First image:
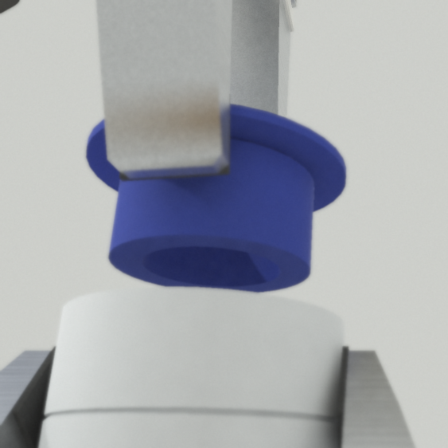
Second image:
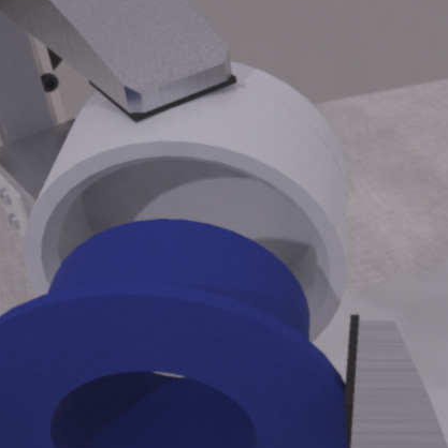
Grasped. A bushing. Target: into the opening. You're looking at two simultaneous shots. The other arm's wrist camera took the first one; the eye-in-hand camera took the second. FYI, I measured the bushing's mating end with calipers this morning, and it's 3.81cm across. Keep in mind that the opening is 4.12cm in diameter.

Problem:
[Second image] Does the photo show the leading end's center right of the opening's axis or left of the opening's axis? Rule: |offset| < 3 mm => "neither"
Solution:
neither

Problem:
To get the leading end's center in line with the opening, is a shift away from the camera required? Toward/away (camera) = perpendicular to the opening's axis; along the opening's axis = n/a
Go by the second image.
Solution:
Yes

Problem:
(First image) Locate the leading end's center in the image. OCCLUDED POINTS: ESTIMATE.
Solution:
[213, 268]

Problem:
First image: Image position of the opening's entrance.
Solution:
[210, 323]

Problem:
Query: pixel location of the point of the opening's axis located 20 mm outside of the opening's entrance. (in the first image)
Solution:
[219, 223]

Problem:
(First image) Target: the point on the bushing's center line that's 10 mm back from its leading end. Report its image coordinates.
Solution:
[217, 220]

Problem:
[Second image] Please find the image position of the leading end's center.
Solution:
[181, 318]

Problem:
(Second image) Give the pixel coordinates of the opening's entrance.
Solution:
[187, 272]

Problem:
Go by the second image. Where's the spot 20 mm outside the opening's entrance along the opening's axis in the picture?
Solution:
[166, 368]

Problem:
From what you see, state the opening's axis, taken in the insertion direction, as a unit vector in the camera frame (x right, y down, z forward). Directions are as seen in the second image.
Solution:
[-0.03, -0.59, 0.81]

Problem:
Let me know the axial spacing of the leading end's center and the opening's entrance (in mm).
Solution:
11.0

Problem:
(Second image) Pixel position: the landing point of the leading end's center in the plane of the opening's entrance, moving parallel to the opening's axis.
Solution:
[192, 268]

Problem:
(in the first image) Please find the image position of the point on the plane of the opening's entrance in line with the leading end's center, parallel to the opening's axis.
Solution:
[207, 324]
